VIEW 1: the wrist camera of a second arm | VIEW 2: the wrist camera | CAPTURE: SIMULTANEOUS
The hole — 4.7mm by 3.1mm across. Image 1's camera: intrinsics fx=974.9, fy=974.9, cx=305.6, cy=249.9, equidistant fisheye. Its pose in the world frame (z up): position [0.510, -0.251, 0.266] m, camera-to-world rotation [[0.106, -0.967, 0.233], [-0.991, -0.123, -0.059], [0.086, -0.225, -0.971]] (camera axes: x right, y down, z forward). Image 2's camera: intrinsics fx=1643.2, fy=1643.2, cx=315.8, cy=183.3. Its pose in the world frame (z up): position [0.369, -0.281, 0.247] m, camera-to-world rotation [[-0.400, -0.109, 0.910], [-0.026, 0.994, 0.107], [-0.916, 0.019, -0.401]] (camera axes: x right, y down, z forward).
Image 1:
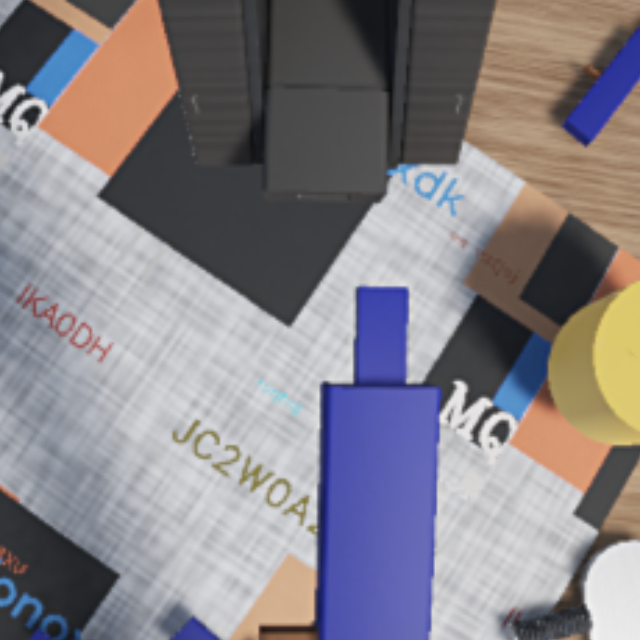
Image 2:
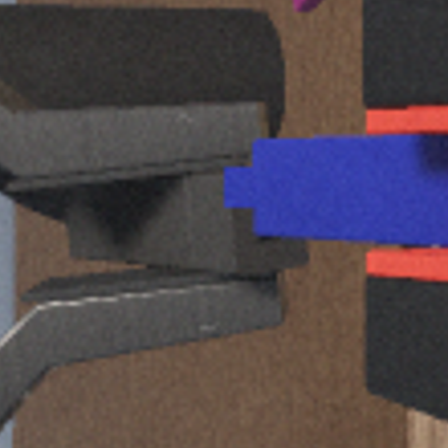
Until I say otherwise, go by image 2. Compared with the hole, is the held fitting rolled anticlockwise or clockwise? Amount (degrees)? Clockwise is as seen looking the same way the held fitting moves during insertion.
Can't tell exactly from this view: probably between 23 deg clockwise and 8 deg anticlockwise. I'd look again from closer, or from another side.
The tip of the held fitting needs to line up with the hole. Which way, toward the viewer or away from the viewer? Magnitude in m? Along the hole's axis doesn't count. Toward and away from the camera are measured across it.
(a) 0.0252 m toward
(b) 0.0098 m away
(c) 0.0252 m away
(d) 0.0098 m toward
b
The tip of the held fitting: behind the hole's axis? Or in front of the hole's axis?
In front
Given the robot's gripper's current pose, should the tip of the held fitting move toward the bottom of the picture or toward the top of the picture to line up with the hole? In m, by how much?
Down, 0.0036 m
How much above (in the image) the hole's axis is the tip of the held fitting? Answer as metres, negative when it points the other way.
+0.0036
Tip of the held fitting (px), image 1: [381, 286]
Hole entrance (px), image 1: [323, 197]
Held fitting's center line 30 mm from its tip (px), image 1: [371, 631]
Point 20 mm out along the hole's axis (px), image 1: [318, 411]
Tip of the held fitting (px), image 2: [233, 186]
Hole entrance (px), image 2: [269, 220]
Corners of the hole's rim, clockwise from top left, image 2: [256, 201], [279, 198], [283, 240], [259, 243]
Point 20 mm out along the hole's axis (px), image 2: [375, 226]
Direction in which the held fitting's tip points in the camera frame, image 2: [-0.55, -0.01, 0.83]
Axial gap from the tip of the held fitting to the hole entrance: 0.0084 m
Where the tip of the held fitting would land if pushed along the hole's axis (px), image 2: [193, 185]
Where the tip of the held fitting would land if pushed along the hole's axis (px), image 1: [383, 187]
